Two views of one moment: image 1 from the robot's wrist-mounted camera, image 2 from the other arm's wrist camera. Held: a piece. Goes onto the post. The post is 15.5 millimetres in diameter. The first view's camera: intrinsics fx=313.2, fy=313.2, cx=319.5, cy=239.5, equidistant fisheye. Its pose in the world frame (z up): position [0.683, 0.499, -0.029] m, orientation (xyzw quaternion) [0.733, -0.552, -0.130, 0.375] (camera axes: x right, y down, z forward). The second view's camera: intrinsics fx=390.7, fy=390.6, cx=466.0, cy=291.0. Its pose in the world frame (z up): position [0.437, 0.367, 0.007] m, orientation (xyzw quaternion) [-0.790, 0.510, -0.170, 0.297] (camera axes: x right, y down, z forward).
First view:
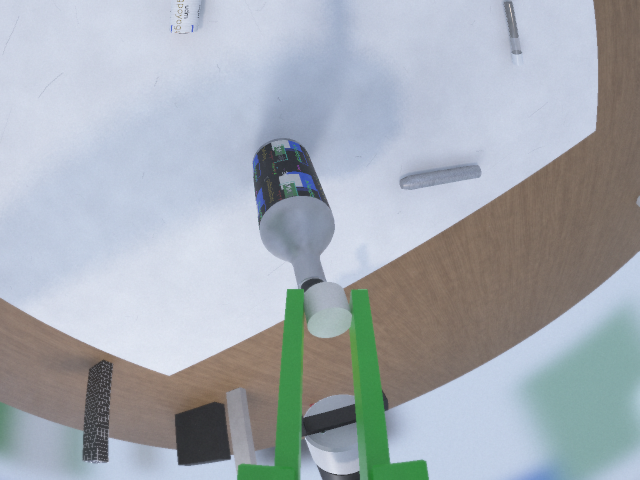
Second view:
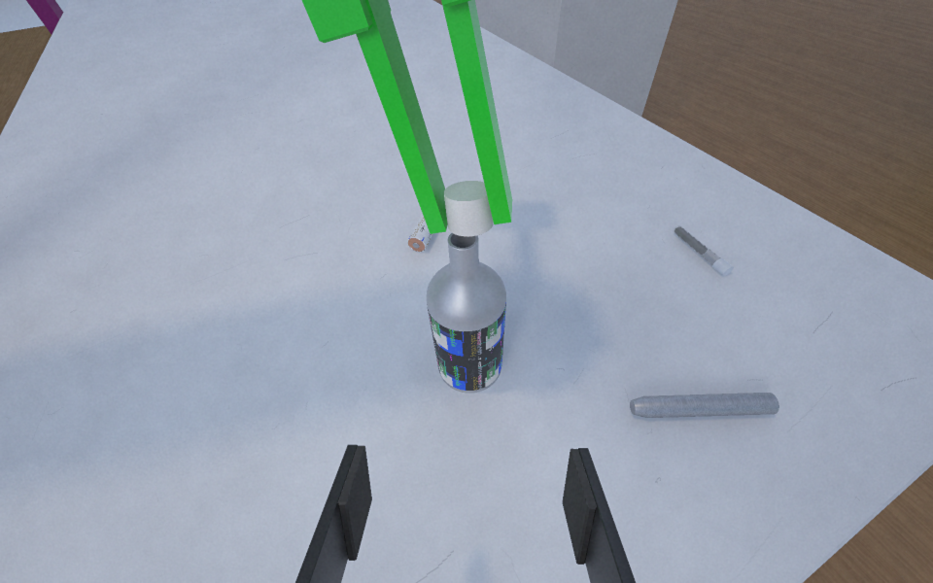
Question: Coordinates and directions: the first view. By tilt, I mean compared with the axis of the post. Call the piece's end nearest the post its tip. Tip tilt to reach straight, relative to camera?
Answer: 11° toward the camera.
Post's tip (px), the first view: [312, 286]
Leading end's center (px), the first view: [323, 297]
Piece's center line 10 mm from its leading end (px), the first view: [327, 311]
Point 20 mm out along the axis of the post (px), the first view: [321, 318]
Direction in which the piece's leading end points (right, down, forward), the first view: [-0.16, -0.55, 0.82]
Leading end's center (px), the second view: [470, 225]
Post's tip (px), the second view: [463, 238]
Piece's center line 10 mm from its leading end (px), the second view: [469, 206]
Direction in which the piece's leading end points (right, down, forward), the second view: [0.08, 0.78, 0.63]
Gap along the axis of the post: 8.6 mm
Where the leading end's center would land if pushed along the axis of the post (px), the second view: [471, 238]
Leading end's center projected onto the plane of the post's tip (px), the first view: [320, 284]
